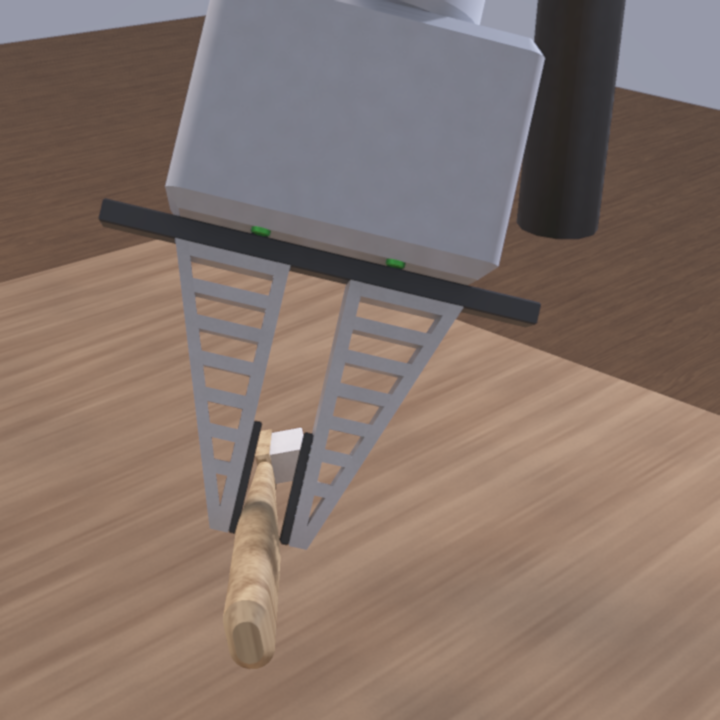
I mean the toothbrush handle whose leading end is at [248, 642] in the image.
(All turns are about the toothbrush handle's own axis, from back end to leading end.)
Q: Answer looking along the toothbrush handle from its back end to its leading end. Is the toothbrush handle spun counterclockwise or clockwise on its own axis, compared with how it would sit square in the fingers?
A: Clockwise
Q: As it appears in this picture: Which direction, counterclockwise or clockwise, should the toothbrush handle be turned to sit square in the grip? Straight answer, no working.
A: Clockwise
